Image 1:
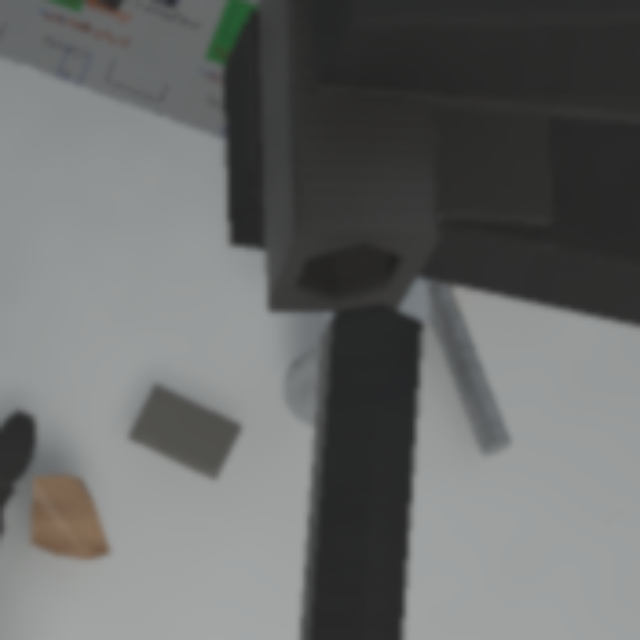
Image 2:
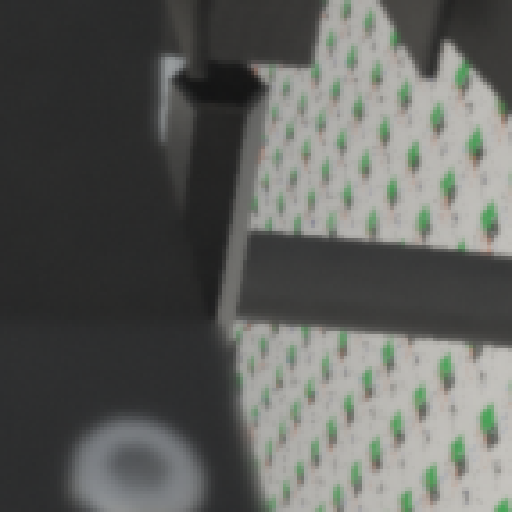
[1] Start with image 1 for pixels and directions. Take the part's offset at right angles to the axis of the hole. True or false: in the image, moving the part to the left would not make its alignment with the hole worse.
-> True
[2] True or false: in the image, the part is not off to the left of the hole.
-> True
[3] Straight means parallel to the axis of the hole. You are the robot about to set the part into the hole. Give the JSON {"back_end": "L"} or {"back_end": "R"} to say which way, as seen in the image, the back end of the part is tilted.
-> {"back_end": "L"}
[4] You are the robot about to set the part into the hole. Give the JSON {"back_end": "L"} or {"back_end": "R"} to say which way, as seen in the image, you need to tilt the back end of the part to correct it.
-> {"back_end": "R"}
